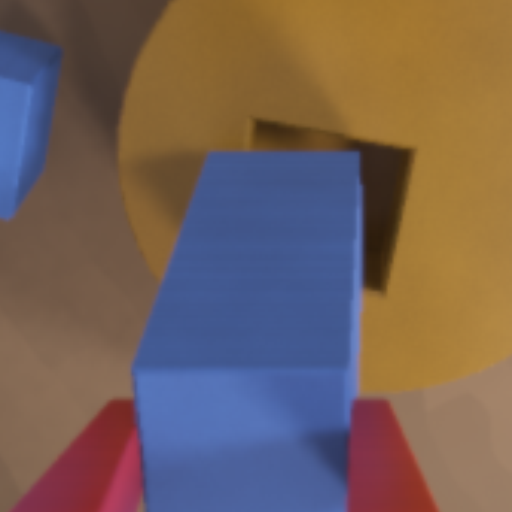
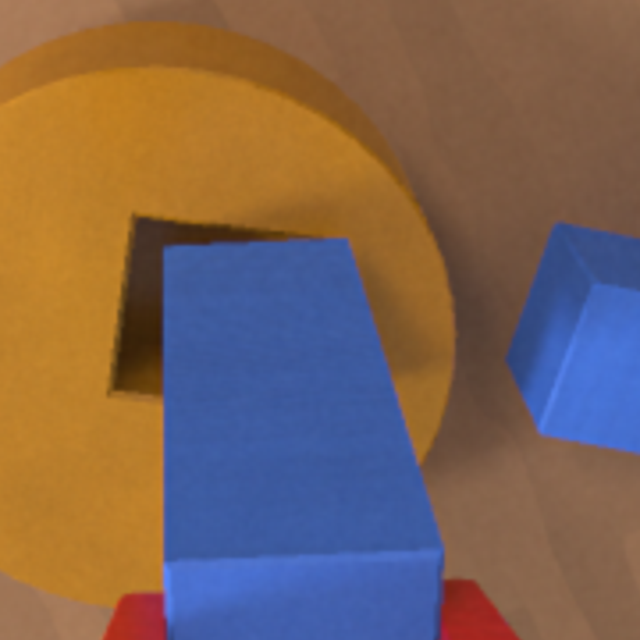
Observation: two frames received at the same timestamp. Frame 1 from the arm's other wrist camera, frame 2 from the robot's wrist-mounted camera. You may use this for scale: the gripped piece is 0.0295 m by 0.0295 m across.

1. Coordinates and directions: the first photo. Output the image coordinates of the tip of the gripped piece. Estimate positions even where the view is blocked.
(287, 220)
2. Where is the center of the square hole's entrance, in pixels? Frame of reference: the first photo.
(318, 210)
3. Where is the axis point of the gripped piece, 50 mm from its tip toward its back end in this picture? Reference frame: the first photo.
(268, 329)
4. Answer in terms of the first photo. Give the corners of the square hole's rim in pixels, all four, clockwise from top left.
(251, 122), (411, 151), (381, 293), (229, 267)
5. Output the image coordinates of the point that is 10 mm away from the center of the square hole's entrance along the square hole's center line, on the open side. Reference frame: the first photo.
(316, 228)
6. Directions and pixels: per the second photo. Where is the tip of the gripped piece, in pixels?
(256, 324)
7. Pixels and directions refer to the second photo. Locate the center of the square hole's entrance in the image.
(219, 320)
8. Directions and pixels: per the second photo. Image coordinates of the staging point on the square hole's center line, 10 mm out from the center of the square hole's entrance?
(221, 345)
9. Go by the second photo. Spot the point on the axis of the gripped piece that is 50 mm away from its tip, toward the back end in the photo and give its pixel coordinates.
(277, 477)
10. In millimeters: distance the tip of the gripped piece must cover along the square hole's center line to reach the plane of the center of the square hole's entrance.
3.8 mm
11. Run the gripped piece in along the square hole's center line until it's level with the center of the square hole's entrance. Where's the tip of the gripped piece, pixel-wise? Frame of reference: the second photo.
(255, 315)
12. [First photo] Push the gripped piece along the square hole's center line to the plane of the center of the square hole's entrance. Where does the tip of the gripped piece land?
(288, 213)
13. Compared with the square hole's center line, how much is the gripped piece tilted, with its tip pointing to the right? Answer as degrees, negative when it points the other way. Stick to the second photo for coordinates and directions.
0
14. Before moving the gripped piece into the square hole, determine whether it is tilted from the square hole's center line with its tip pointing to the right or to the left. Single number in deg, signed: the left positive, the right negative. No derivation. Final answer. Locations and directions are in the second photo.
0
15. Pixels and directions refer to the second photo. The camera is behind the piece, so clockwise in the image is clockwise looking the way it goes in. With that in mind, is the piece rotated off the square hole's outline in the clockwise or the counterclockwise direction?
It's rotated off in the counterclockwise direction.
